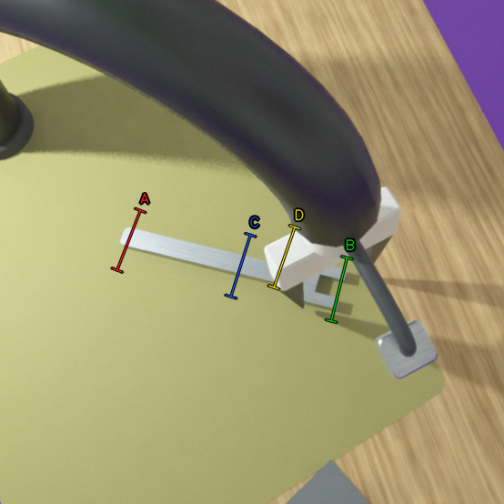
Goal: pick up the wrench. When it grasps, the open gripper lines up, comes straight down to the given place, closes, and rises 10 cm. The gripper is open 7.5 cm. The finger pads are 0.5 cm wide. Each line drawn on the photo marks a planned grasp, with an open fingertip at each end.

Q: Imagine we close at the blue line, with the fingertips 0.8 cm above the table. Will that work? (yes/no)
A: yes
